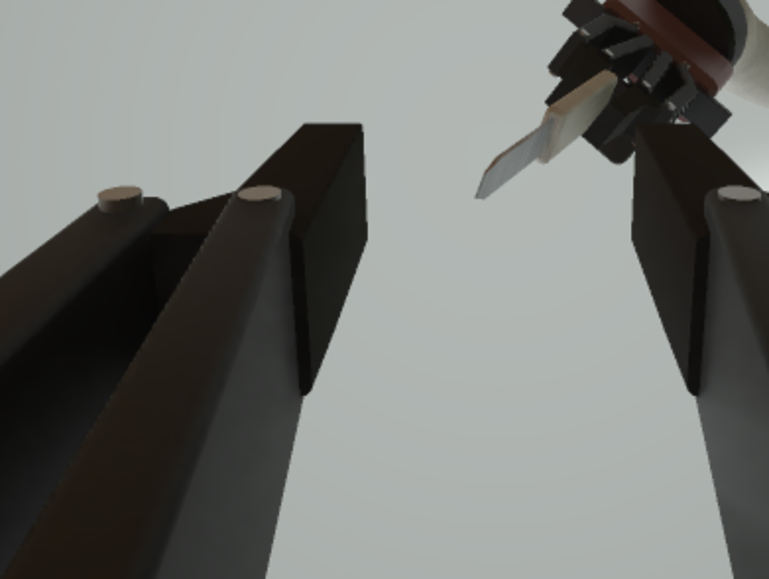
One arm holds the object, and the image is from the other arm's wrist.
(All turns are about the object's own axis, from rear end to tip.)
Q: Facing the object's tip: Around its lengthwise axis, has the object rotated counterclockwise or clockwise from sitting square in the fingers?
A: Counterclockwise

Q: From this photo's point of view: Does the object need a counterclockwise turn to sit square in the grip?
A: No
